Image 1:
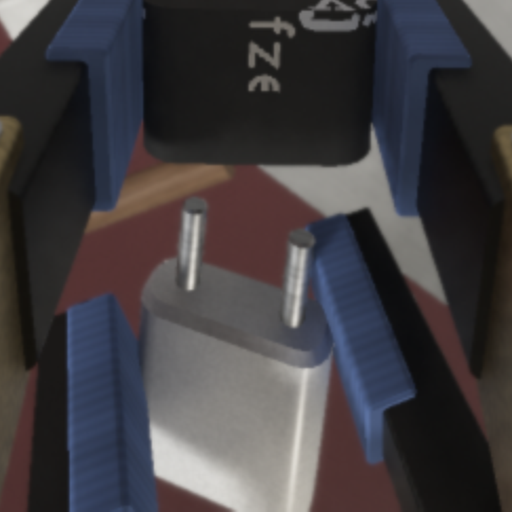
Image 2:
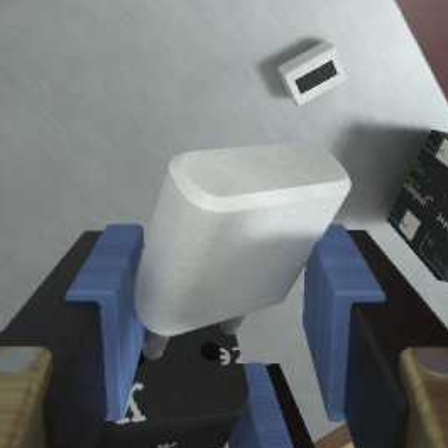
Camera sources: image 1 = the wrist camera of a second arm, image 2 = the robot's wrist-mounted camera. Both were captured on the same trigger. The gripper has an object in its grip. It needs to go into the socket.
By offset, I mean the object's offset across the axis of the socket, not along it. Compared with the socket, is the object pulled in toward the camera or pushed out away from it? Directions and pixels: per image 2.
Pulled in

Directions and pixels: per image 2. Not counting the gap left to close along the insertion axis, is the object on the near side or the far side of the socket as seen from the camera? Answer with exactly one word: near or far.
near

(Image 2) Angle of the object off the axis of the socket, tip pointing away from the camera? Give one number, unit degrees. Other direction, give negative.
-2

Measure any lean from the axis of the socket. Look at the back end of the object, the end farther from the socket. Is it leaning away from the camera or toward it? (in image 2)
Away

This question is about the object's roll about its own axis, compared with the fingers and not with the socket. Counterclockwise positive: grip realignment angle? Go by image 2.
-29°

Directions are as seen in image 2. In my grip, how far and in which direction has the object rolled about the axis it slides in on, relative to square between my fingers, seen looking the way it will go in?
29° counterclockwise

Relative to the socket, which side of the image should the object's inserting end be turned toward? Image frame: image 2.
Right

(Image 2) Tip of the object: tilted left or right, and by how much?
Left by 4°

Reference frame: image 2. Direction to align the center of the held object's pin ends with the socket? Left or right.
Left

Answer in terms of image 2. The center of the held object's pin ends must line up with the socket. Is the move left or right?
Left

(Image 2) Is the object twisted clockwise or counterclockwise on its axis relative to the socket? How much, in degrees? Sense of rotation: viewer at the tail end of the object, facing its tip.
Counterclockwise, 17°
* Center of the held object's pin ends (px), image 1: [247, 219]
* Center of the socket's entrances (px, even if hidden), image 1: [253, 111]
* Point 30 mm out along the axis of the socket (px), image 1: [250, 266]
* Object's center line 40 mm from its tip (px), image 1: [225, 421]
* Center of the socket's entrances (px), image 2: [173, 354]
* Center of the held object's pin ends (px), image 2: [191, 338]
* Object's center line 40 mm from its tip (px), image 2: [251, 206]
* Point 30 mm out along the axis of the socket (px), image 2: [195, 276]
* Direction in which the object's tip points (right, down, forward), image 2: [-0.29, 0.78, 0.56]
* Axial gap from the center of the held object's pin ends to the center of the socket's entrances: 16.1 mm
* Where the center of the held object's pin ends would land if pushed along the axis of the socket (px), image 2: [179, 377]
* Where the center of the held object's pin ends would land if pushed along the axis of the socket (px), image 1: [248, 130]

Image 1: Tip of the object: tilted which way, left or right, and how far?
5° to the right

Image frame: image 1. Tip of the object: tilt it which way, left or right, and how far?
5° to the left
